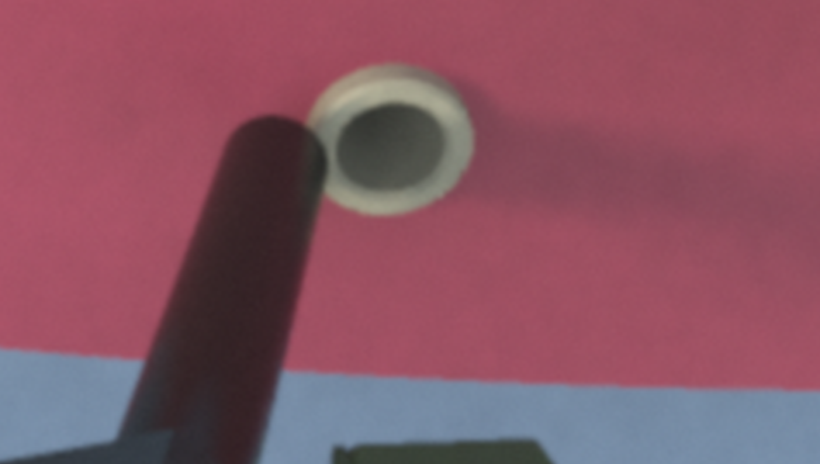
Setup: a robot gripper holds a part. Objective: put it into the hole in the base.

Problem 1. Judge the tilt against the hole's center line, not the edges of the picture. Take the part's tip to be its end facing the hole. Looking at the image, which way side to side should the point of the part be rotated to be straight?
Left

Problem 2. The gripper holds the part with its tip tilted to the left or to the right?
The tip is tilted to the right.

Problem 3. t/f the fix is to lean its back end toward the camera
false

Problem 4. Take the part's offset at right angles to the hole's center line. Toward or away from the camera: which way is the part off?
Toward the camera

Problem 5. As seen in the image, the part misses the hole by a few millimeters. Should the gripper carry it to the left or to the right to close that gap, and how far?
To the right, 8.2 mm

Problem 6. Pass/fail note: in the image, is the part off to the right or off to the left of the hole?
Off to the left

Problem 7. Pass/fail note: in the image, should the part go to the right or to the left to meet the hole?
To the right
